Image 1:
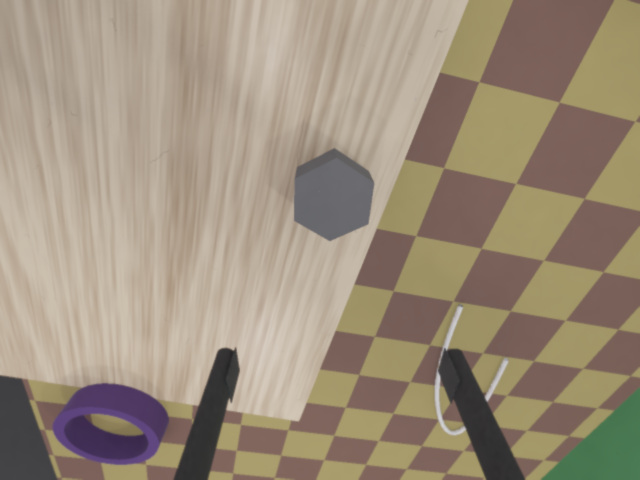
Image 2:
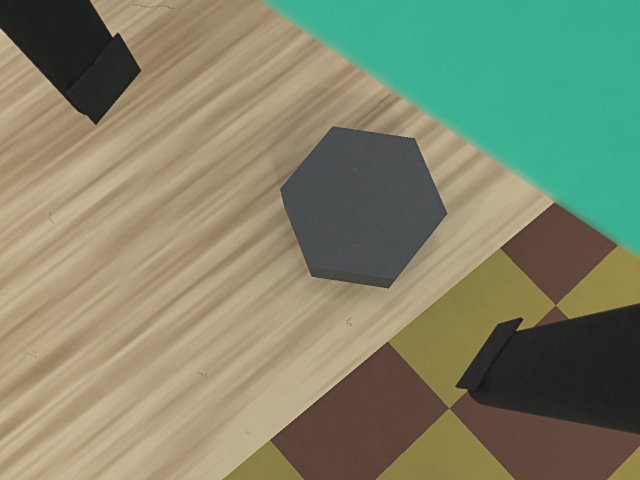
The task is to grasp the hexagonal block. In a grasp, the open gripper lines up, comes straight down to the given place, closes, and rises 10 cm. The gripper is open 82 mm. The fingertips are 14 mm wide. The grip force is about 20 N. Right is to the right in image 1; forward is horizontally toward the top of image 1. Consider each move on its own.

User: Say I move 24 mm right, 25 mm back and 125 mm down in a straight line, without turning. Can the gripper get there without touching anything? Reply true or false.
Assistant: false

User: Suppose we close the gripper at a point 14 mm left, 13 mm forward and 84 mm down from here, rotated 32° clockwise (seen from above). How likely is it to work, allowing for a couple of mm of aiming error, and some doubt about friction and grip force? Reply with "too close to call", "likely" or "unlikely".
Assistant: unlikely

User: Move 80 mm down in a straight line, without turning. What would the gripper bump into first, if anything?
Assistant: Nothing

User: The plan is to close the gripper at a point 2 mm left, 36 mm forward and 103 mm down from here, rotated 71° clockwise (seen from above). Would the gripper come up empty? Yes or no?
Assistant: No

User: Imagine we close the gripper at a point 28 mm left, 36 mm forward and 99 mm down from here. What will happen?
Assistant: A finger hits the hexagonal block on the way in.

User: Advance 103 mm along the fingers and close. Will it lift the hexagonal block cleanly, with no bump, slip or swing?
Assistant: No

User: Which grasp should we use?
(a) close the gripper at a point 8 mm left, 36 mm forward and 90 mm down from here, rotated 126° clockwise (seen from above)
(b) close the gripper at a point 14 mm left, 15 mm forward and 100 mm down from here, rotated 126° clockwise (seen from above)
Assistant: (a)

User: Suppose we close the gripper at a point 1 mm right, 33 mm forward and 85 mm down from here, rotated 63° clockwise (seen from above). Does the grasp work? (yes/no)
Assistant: no

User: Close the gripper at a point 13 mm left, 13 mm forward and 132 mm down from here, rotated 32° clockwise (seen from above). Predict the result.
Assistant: A finger hits the table on the way in.

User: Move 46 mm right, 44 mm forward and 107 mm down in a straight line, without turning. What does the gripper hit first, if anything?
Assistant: The hexagonal block
